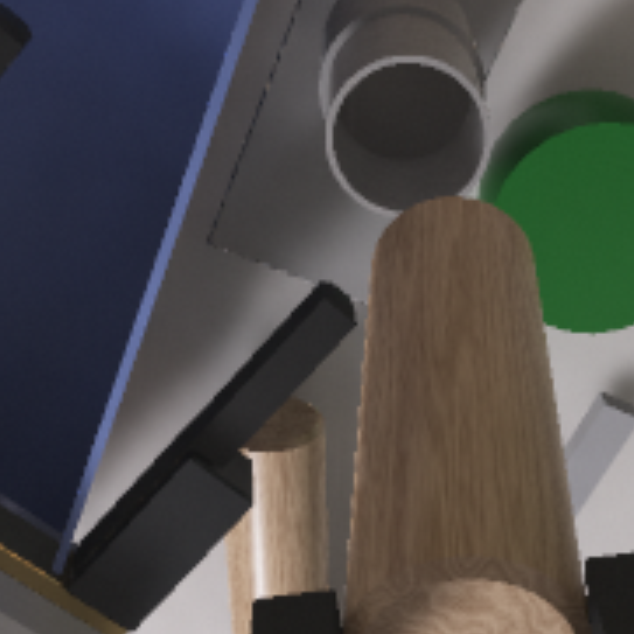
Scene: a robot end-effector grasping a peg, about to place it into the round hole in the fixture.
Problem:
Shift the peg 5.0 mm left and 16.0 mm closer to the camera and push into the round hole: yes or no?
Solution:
No. Tilt the peg's rear end 3° right and 3° closer to the camera, pivoting on its tip. Then make that move, and guide it straight in.
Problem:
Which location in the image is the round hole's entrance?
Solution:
[409, 140]
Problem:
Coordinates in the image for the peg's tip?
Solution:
[453, 268]
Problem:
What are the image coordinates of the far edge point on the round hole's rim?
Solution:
[420, 211]
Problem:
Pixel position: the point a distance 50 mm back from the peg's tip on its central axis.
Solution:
[458, 411]
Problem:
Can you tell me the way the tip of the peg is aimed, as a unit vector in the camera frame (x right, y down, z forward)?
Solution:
[-0.03, -0.59, 0.81]
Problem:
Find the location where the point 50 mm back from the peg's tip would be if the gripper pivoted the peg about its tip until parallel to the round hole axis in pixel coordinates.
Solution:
[474, 394]
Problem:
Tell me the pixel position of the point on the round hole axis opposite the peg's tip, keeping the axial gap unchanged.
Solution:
[415, 194]
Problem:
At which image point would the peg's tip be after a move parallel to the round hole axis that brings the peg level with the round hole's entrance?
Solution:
[442, 207]
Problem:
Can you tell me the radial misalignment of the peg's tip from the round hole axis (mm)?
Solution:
16.7 mm
